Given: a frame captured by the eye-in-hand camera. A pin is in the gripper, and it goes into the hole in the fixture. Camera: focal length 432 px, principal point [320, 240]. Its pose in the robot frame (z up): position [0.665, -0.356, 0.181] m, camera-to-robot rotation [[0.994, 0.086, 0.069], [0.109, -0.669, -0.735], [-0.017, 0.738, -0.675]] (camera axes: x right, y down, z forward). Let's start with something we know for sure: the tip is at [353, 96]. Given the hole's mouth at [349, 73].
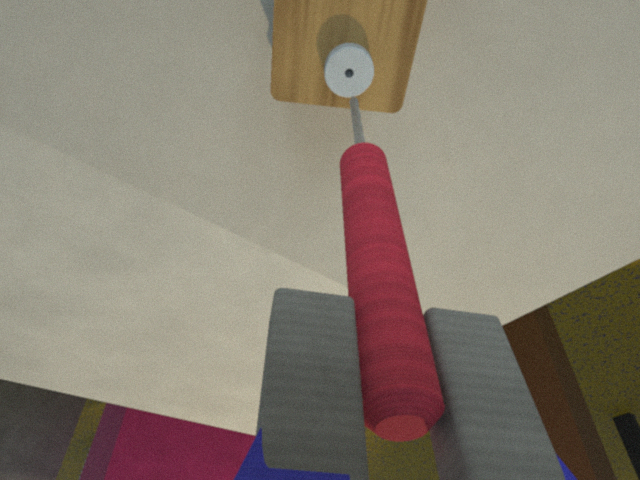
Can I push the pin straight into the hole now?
Yes. It's lined up and straight, so slide it straight in.
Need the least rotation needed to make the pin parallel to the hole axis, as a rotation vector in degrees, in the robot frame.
[-1, 0, 0]
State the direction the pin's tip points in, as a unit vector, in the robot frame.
[0.00, -0.13, -0.99]
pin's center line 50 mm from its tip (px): [368, 197]
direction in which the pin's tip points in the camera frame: [0.00, -0.64, 0.77]
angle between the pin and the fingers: 1 deg
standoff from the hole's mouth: 20 mm
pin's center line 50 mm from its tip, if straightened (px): [368, 192]
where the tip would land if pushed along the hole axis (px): [349, 72]
